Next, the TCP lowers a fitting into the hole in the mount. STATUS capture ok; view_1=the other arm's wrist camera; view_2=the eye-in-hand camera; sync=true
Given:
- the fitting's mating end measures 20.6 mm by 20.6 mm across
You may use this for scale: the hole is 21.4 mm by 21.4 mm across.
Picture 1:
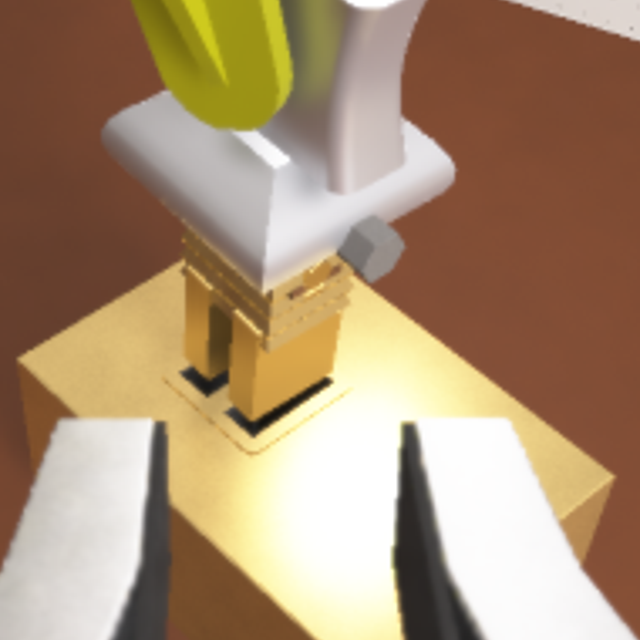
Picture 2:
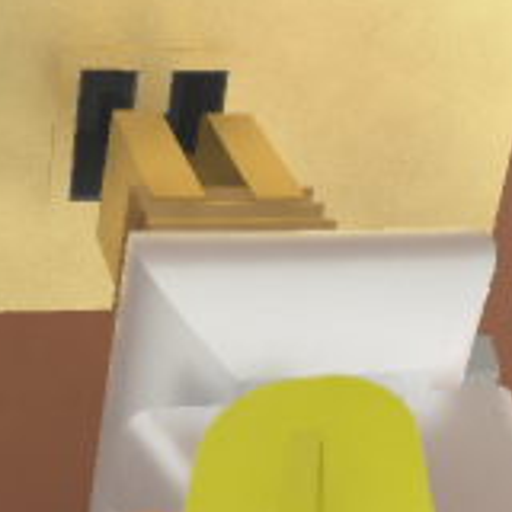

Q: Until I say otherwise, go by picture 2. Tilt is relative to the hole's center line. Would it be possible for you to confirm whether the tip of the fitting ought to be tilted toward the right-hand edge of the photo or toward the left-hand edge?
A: It ought to be tilted toward the right-hand edge.

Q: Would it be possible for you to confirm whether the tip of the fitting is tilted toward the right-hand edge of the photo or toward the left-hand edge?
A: It is tilted toward the left-hand edge.

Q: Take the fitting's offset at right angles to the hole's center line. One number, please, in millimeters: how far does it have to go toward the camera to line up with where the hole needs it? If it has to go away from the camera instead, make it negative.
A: +3.0 mm

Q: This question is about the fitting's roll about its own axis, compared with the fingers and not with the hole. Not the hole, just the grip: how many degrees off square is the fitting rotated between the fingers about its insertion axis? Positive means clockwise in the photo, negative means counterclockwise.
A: 21°

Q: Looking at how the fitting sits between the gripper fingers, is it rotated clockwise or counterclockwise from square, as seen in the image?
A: Clockwise

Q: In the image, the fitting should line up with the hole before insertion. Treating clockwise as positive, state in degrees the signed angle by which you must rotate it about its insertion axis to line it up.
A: -2°

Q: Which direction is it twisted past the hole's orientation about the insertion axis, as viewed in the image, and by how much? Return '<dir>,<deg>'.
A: clockwise,2

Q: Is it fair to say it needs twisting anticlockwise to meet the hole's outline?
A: Yes

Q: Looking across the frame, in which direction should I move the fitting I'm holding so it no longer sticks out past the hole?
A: To the left.
